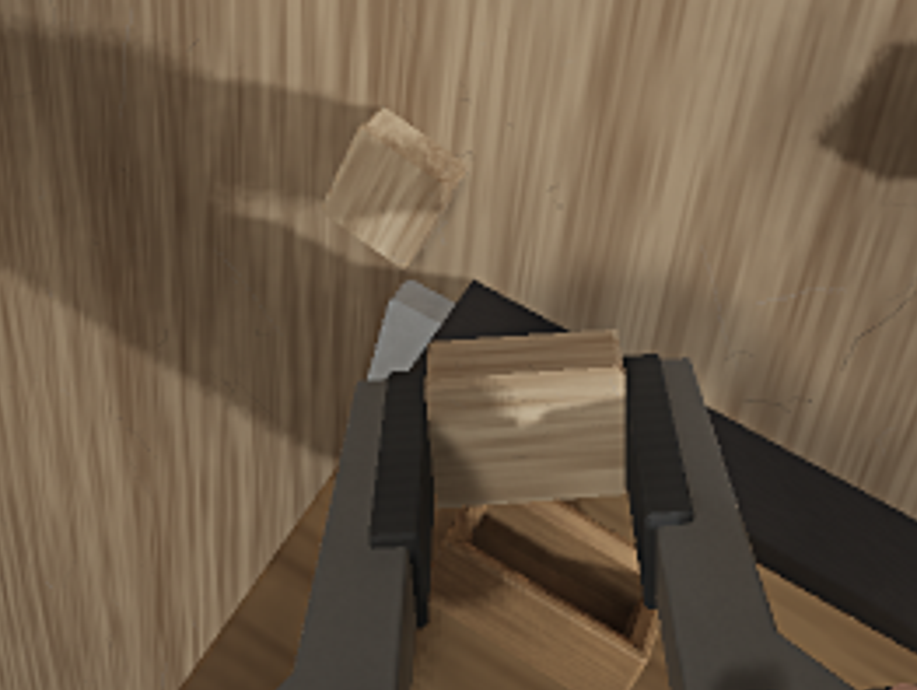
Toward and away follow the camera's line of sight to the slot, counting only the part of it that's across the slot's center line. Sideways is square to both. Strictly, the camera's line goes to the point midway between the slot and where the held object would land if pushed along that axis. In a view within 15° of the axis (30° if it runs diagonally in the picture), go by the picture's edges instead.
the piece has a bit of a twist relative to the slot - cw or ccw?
ccw

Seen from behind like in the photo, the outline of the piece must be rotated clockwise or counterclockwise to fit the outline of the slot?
clockwise

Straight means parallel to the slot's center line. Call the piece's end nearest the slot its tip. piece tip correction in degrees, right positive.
-20

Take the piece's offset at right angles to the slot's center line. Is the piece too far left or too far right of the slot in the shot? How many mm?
Left, 8.6 mm

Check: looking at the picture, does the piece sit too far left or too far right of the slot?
Too far left

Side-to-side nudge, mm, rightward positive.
8.6 mm
